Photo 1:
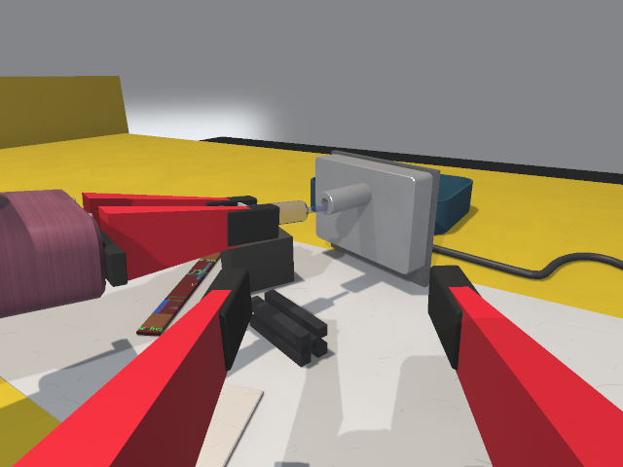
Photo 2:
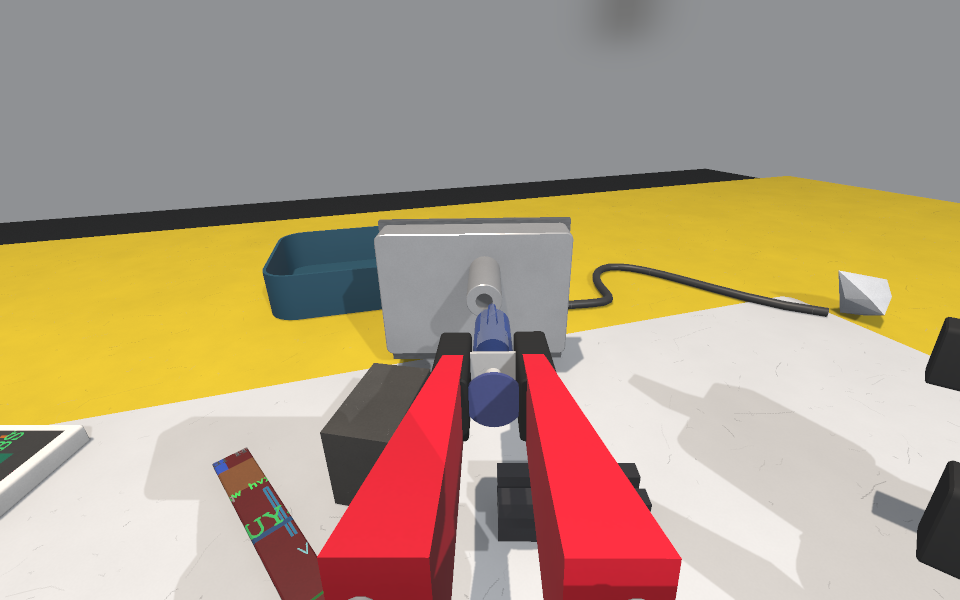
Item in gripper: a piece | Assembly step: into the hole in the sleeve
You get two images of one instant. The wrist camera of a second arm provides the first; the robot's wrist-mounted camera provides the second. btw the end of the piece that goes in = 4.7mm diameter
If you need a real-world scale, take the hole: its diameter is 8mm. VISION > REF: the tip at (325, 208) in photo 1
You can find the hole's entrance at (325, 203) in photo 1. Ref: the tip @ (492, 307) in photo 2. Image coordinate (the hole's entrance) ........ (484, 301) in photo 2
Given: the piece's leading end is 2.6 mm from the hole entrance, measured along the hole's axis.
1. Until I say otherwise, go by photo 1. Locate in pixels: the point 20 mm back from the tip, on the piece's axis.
(303, 210)
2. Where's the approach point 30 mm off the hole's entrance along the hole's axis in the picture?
(291, 212)
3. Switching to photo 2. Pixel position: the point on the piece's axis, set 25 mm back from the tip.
(492, 327)
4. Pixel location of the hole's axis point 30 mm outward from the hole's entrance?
(483, 333)
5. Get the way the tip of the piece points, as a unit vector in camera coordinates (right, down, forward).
[0.03, -0.31, 0.95]
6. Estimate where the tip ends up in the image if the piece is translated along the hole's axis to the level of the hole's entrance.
(491, 305)
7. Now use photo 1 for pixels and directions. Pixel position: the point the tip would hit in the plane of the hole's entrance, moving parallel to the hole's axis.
(328, 207)
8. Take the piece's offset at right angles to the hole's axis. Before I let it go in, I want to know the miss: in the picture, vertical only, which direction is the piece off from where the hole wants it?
Down
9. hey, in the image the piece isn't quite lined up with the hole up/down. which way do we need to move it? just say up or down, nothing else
up
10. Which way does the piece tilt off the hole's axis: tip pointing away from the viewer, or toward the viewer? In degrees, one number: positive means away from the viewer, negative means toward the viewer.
2.2
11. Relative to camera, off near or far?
Near
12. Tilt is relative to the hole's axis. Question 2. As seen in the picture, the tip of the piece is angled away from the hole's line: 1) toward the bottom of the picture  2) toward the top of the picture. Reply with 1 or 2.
1
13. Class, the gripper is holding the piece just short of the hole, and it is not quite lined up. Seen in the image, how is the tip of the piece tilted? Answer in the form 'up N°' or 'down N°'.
down 6.0°
